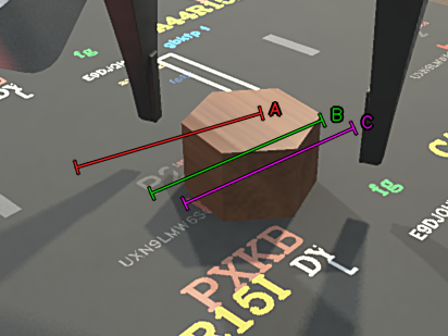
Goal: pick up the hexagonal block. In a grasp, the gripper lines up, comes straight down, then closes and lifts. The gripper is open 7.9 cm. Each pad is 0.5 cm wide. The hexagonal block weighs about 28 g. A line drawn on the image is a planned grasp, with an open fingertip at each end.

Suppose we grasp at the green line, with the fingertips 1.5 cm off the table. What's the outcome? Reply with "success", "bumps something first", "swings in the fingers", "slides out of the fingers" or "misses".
success
